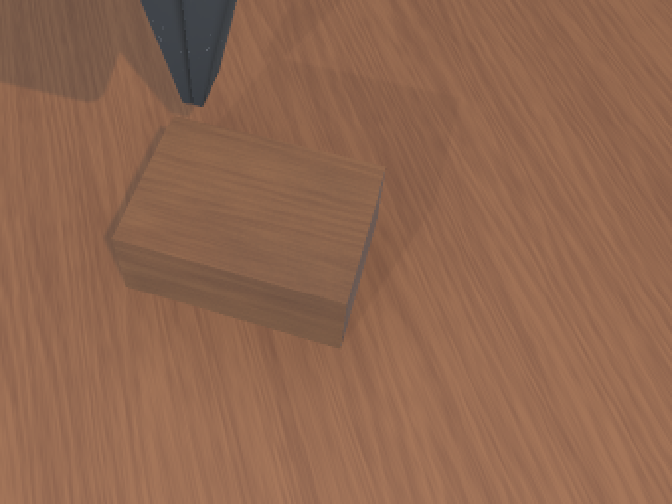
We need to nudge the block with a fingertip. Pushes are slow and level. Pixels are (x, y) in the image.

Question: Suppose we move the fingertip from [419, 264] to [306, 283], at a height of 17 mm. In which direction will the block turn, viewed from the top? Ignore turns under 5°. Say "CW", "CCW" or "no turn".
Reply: CW
